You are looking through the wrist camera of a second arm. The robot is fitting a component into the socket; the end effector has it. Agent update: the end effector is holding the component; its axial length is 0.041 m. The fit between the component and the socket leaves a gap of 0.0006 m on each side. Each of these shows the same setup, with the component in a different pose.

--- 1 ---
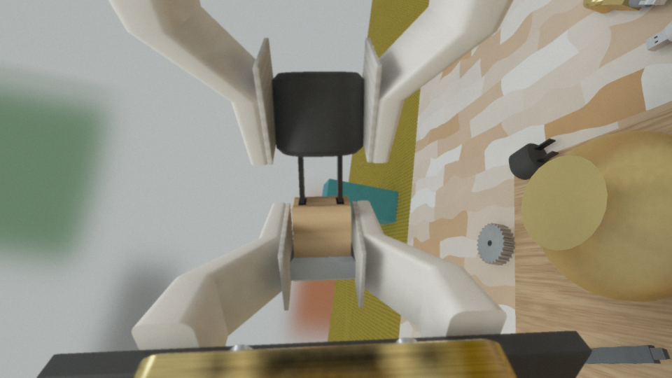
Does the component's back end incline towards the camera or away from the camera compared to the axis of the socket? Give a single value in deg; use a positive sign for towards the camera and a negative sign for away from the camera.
0

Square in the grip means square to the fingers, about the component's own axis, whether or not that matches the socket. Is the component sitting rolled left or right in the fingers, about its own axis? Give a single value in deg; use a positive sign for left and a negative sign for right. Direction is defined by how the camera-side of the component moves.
0

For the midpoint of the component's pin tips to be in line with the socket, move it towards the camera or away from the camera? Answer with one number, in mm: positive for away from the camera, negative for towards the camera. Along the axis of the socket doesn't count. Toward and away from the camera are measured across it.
0.0

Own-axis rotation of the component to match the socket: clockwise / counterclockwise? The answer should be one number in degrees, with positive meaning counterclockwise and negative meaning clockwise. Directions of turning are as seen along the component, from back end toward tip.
0
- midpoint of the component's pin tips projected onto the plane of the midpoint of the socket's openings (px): [321, 201]
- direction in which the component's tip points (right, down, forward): [0.01, 0.96, 0.29]

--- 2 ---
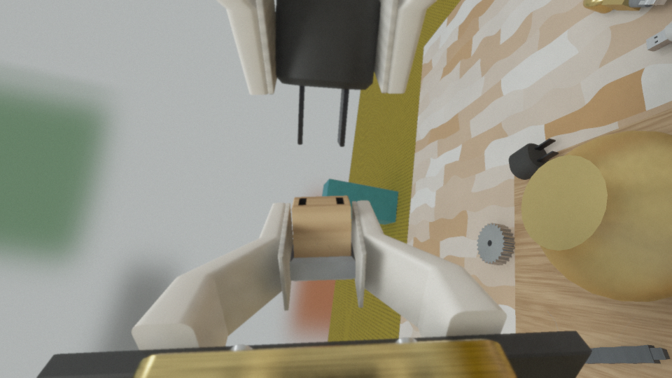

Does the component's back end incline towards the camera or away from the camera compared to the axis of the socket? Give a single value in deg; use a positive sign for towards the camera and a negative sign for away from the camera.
3

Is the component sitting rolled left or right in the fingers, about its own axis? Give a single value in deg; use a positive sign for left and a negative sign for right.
-4

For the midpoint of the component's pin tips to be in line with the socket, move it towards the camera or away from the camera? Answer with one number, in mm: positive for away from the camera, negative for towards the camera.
4.0

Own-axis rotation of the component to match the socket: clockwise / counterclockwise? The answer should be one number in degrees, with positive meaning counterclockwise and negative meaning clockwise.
-4
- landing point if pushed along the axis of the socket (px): [321, 205]
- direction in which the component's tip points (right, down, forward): [-0.08, 0.94, 0.34]

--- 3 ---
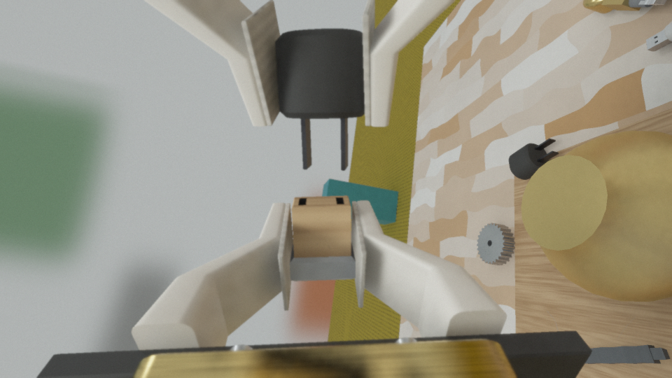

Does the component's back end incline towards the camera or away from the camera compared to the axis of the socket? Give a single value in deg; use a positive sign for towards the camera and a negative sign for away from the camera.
0

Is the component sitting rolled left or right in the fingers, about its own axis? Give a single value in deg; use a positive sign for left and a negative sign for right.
0

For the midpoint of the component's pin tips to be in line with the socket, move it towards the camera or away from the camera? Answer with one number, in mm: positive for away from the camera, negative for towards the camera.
-1.7

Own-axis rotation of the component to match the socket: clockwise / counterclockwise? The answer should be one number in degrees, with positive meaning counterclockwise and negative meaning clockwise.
13
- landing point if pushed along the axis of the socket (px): [326, 199]
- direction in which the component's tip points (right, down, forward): [0.02, 0.96, 0.30]

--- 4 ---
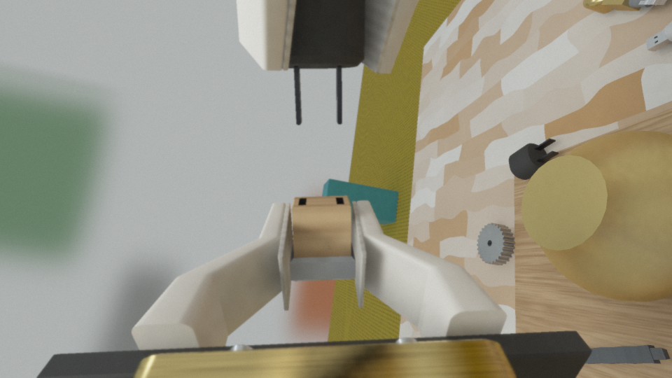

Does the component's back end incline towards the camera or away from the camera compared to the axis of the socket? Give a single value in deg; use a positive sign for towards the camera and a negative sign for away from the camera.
0

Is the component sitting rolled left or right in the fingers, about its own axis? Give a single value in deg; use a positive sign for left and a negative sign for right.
28

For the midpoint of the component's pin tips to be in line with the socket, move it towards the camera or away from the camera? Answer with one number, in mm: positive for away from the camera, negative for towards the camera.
-0.4

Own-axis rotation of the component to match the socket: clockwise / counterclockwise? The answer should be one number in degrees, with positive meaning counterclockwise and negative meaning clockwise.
0
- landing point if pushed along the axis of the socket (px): [321, 200]
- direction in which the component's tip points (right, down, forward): [0.01, 0.96, 0.29]

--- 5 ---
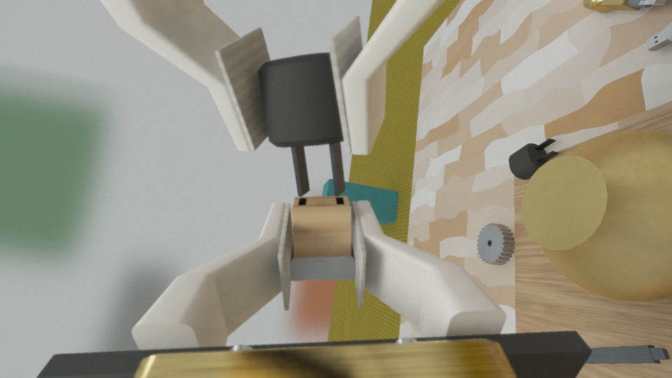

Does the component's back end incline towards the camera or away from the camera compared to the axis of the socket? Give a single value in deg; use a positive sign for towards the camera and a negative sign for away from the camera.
-2

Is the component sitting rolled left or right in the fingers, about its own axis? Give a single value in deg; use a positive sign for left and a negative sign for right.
0

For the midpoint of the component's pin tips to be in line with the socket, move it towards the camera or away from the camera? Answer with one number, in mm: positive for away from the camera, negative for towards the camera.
4.2

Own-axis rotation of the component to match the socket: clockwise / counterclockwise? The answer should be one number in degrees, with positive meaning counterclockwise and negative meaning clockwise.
22
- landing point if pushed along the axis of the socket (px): [322, 205]
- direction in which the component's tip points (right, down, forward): [0.11, 0.96, 0.27]

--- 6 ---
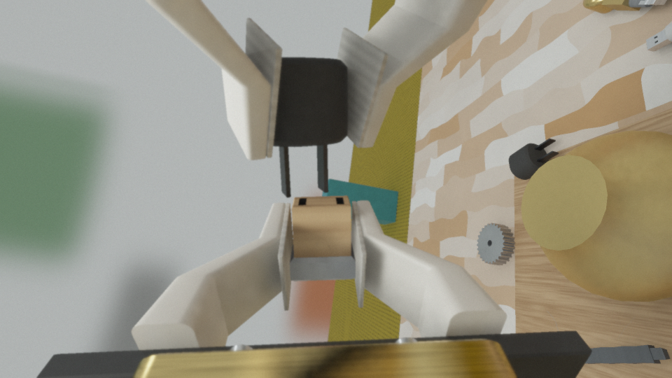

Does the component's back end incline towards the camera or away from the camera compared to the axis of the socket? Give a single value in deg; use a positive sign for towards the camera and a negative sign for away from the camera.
0

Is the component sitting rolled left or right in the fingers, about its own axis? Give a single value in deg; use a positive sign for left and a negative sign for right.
7

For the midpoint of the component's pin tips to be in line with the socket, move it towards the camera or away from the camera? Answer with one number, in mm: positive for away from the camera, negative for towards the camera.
1.5

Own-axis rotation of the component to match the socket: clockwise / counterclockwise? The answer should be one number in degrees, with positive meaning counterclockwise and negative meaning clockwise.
-20
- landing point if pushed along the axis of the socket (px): [305, 203]
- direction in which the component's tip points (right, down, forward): [0.01, 0.96, 0.29]

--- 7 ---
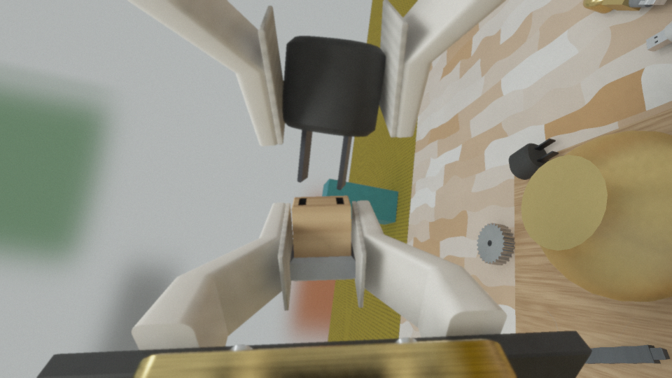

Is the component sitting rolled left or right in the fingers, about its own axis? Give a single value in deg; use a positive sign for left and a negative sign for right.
16

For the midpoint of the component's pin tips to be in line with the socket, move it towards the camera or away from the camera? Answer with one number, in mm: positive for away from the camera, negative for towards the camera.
6.0

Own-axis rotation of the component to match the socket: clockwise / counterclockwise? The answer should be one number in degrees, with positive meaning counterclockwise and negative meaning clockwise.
16
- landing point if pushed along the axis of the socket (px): [322, 207]
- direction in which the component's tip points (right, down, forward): [-0.12, 0.95, 0.29]
